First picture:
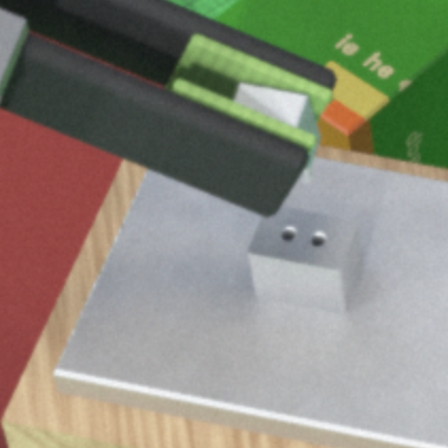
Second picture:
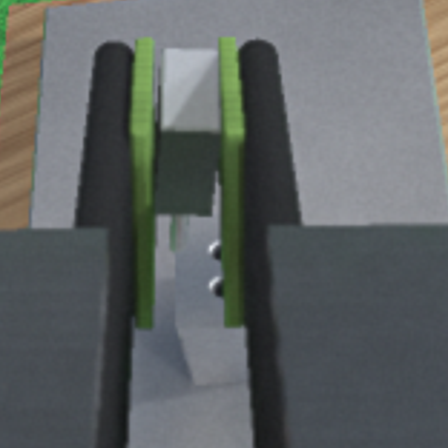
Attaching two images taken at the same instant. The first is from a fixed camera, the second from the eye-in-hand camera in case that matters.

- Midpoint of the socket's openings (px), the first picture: (303, 236)
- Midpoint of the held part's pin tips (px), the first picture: (291, 175)
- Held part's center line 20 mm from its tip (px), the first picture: (271, 114)
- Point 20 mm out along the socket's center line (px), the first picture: (290, 158)
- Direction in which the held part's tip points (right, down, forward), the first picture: [0.03, 0.44, 0.90]
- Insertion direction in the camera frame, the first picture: [-0.01, 0.62, 0.79]
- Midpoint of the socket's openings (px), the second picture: (221, 268)
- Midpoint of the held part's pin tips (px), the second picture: (177, 227)
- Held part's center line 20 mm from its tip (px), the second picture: (189, 108)
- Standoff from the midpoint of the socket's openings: 11.2 mm
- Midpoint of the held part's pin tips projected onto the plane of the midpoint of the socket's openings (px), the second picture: (191, 284)
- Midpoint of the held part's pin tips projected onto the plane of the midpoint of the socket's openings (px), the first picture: (298, 218)
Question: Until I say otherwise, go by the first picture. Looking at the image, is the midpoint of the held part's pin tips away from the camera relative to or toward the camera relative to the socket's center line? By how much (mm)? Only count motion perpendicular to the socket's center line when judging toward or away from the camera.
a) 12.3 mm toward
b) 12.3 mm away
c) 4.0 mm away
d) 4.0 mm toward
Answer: c
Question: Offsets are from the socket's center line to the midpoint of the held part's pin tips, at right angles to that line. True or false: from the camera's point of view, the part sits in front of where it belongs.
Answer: False
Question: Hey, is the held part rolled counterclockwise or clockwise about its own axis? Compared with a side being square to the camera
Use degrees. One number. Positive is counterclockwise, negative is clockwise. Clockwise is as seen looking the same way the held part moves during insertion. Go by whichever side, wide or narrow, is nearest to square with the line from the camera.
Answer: -33
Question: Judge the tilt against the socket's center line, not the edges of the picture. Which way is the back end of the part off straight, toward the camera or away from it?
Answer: Toward the camera, by 11°.
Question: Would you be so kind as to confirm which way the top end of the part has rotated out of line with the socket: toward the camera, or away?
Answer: Toward
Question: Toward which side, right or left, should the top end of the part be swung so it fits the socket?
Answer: right
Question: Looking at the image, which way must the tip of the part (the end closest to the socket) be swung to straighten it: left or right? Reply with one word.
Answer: left
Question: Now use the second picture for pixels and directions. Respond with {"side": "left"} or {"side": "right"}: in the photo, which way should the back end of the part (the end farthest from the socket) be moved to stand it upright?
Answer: {"side": "left"}
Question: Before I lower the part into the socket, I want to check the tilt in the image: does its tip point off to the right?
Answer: No
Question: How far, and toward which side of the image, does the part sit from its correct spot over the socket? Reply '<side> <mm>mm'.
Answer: left 3.8mm
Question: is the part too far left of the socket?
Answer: yes
